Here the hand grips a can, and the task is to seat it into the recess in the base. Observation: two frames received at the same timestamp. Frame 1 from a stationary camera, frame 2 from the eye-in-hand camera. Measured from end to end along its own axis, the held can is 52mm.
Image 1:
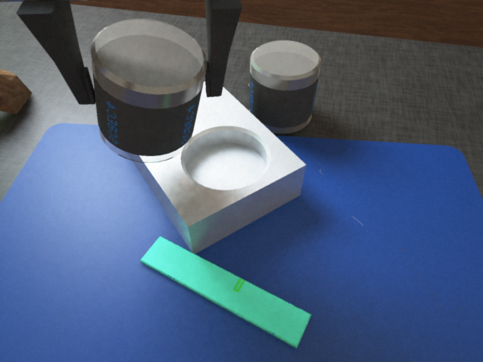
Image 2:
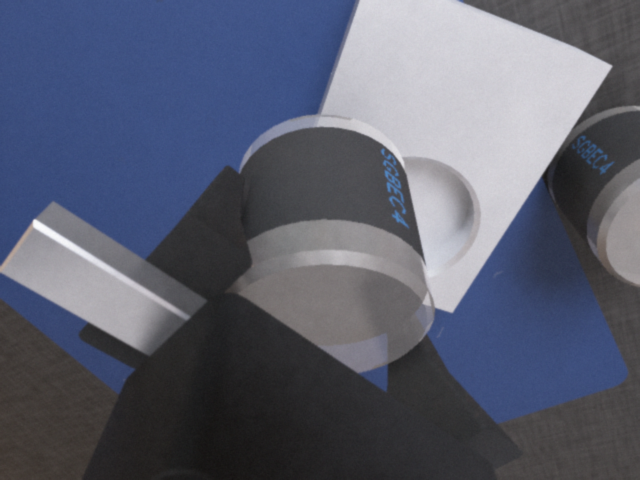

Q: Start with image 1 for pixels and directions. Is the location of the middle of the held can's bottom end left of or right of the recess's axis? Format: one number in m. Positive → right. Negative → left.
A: -0.0429
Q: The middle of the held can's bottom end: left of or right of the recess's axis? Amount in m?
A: 0.0429 m left
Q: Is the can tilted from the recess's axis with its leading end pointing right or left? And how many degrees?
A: 13° left
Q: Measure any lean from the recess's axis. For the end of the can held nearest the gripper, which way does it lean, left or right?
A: right
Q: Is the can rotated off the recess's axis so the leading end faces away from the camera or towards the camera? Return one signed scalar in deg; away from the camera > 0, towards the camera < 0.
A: 8
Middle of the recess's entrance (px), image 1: [225, 155]
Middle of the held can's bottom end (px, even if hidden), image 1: [147, 128]
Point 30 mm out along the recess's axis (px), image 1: [224, 117]
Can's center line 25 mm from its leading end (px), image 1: [148, 95]
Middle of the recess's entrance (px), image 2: [406, 224]
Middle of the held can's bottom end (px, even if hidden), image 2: [322, 182]
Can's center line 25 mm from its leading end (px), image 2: [323, 243]
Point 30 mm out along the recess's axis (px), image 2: [414, 270]
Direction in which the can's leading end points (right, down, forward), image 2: [-0.02, -0.72, 0.69]
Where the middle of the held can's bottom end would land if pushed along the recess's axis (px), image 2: [326, 148]
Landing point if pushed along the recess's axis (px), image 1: [155, 162]
